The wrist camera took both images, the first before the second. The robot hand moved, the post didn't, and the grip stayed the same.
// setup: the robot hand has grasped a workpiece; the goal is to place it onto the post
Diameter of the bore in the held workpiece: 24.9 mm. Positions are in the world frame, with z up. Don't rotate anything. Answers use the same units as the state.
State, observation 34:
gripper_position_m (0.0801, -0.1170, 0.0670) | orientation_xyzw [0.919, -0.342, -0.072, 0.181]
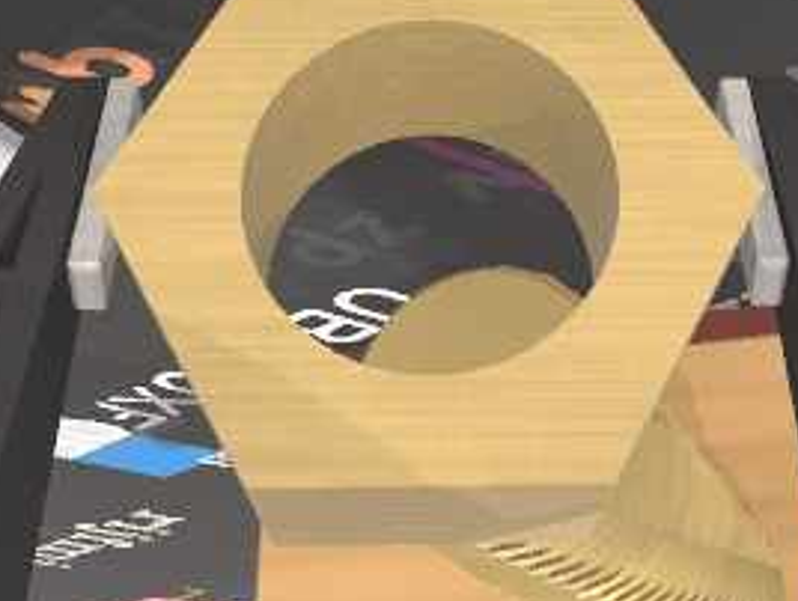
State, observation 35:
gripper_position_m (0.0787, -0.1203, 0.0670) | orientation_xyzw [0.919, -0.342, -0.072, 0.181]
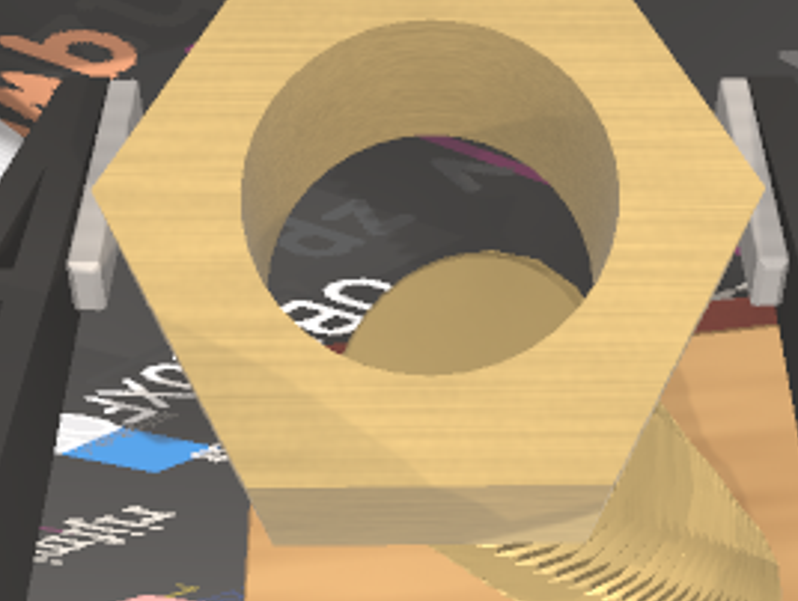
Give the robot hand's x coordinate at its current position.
0.0787 m
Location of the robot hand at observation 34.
(0.0801, -0.1170, 0.0670)
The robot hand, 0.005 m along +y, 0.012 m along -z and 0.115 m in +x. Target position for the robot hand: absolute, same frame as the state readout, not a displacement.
(0.1937, -0.1153, 0.0550)
